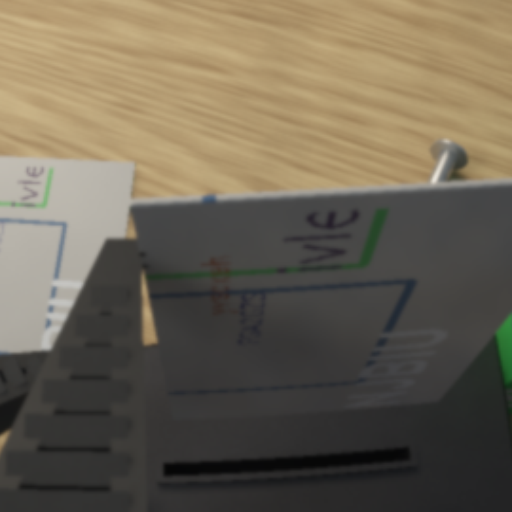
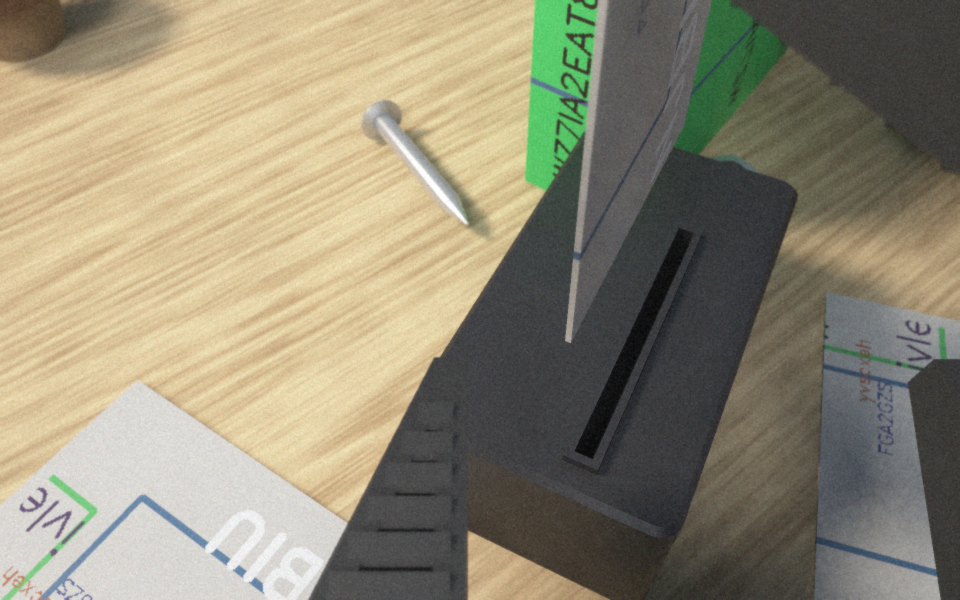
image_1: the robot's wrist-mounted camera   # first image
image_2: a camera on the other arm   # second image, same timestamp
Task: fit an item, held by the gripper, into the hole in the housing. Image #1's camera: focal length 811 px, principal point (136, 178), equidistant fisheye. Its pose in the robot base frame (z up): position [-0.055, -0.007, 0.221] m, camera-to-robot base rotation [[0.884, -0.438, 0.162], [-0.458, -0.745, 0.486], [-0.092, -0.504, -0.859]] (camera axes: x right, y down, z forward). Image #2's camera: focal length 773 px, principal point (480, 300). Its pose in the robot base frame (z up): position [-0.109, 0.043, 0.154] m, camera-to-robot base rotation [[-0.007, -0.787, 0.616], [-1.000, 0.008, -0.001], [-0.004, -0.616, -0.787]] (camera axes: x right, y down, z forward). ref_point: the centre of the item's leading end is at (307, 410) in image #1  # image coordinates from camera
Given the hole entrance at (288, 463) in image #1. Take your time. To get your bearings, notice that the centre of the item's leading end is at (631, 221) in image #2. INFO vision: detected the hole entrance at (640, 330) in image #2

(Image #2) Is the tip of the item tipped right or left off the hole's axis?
right
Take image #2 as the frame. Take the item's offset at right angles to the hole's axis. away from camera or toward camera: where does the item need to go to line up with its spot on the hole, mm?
toward camera, 3.3 mm
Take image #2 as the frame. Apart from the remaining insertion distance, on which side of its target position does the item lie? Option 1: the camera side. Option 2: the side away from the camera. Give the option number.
2
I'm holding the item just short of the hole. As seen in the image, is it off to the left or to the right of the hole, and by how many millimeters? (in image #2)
To the left, 6.0 mm
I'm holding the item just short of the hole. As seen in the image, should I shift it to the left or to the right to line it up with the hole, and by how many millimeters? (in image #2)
To the right, 6.0 mm
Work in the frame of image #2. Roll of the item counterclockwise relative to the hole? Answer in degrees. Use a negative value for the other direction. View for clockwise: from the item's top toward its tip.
0
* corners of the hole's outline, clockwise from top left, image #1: (162, 462), (409, 446), (410, 460), (163, 476)
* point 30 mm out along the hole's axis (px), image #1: (301, 436)
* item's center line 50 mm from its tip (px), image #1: (342, 317)
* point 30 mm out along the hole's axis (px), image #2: (671, 216)
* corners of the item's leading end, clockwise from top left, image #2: (676, 130), (681, 131), (574, 336), (568, 334)
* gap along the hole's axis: 23.7 mm
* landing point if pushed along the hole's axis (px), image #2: (612, 309)
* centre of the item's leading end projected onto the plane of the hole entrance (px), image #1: (296, 435)
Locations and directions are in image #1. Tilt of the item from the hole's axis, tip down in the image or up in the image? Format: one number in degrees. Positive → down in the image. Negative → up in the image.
+2
